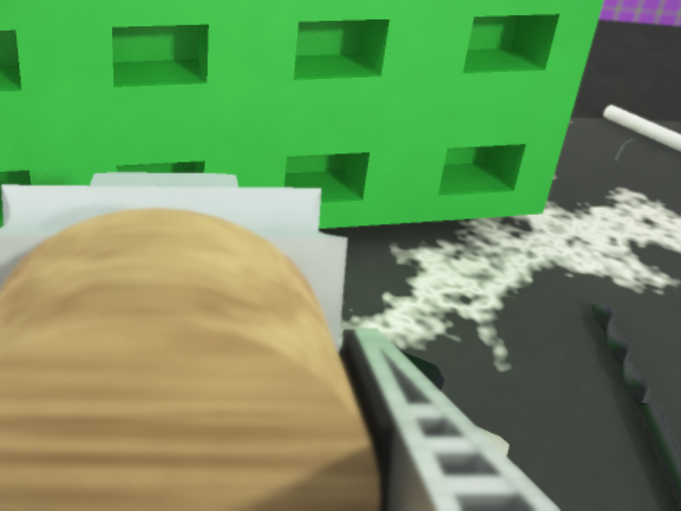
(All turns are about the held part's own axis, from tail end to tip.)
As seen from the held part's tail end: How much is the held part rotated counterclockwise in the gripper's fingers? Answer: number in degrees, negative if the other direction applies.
-1
